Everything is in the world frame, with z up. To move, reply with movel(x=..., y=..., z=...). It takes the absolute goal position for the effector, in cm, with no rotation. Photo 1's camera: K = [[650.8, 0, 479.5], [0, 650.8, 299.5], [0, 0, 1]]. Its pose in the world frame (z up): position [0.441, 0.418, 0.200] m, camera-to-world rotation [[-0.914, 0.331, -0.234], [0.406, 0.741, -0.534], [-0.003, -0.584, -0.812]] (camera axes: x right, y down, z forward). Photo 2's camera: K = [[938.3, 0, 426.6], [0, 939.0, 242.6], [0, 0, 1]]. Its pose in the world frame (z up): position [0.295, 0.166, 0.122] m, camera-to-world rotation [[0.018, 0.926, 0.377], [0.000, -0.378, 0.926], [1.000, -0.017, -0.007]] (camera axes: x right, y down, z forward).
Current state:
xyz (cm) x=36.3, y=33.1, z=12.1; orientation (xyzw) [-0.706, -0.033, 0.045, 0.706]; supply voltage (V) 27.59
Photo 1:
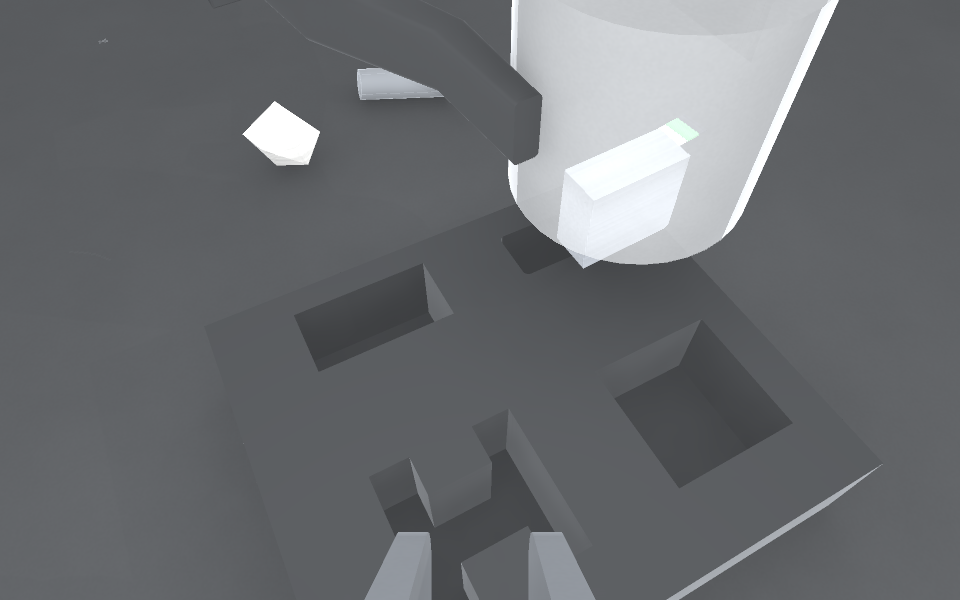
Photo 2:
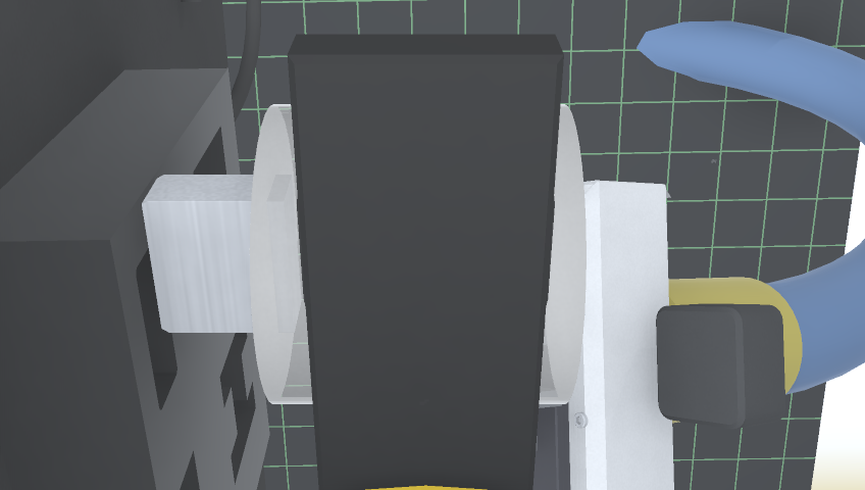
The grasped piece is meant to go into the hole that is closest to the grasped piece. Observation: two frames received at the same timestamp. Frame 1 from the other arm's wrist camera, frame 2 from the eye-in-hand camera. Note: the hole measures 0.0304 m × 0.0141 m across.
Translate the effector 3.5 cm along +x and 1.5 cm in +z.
movel(x=39.8, y=33.1, z=13.6)
